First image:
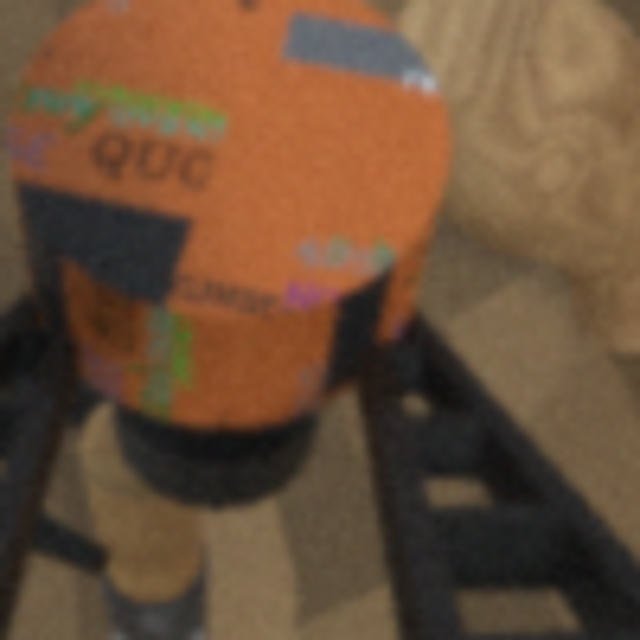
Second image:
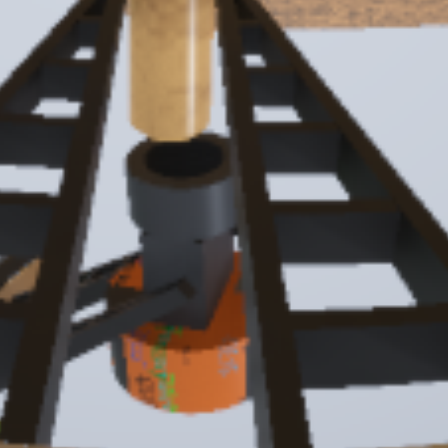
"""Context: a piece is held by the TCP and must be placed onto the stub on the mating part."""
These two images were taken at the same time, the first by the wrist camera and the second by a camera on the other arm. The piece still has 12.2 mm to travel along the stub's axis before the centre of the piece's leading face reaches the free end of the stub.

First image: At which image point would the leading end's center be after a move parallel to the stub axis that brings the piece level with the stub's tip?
[215, 456]
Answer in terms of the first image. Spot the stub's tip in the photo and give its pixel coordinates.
[140, 440]
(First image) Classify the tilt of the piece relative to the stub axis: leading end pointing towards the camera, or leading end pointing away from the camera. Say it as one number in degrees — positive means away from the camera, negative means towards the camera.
-4
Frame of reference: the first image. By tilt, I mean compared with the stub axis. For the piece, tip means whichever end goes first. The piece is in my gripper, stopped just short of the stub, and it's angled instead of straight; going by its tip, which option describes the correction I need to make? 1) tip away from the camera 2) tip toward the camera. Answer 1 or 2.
1
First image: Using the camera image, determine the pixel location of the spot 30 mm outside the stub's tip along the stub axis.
[129, 335]
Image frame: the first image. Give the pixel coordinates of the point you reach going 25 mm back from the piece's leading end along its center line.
[221, 308]
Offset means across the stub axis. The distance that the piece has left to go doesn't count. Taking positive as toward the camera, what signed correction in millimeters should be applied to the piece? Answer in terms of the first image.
-2.6 mm
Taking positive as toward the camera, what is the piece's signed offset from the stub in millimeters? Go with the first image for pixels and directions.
+2.6 mm
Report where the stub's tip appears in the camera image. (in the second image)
[169, 127]
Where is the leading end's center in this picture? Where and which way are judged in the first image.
[216, 418]
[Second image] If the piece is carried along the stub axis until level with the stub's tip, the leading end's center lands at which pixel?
[185, 104]
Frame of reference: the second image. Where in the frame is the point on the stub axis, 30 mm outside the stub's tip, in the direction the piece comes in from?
[168, 253]
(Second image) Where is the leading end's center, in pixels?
[184, 157]
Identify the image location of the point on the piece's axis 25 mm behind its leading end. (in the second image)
[189, 255]
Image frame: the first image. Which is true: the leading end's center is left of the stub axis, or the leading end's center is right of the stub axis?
Right
